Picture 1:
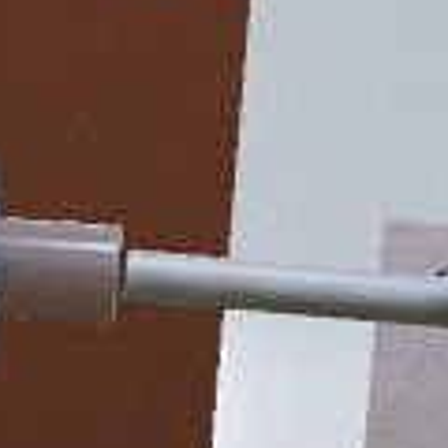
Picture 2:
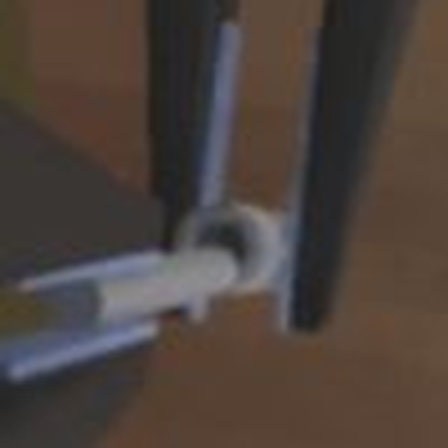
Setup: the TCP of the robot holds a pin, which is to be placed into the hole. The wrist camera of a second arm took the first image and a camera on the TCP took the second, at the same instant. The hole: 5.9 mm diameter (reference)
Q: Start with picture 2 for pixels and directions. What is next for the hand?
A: Swing the pin's rear end 2.7 deg toward the top of the picture, pivoting on its tip. Move the pin 2 mm toward the top of the picture. Then push it straight in.
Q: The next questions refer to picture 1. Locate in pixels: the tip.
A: (126, 275)
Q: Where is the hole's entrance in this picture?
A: (117, 275)
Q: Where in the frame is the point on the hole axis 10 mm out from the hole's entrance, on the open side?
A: (218, 283)
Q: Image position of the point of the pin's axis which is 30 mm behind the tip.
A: (425, 300)
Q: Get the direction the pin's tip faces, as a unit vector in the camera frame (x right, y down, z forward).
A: [-1.00, -0.08, 0.03]
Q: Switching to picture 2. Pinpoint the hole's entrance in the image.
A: (218, 248)
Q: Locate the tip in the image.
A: (213, 271)
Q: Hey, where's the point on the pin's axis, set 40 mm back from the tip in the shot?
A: (100, 295)
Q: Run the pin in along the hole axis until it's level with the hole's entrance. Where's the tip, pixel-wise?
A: (215, 271)
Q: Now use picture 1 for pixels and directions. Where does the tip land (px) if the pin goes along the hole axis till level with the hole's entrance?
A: (117, 274)
